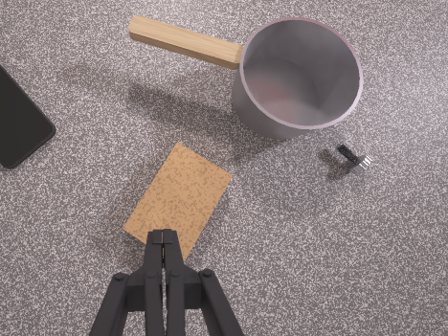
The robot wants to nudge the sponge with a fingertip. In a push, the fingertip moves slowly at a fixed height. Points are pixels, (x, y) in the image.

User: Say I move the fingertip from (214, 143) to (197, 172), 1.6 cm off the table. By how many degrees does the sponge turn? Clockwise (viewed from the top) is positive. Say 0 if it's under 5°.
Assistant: 0
